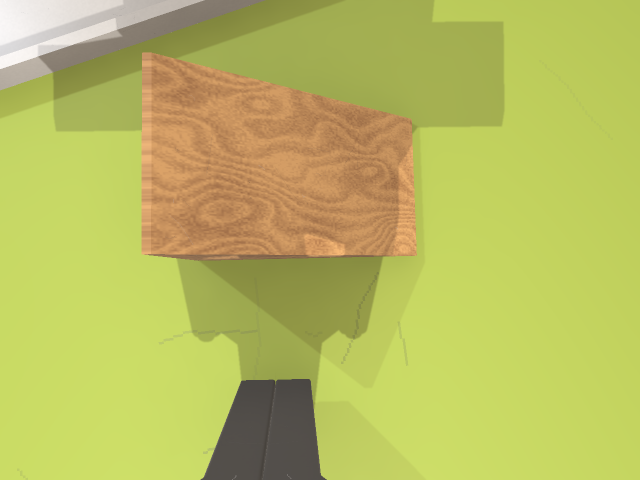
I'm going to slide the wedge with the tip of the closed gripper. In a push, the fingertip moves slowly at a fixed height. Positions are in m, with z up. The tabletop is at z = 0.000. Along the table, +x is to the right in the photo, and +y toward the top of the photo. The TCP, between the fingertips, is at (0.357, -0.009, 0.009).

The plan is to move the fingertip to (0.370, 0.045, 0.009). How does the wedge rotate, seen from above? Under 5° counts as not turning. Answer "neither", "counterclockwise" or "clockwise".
counterclockwise

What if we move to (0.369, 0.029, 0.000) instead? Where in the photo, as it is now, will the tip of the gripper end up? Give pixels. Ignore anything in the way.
(319, 284)
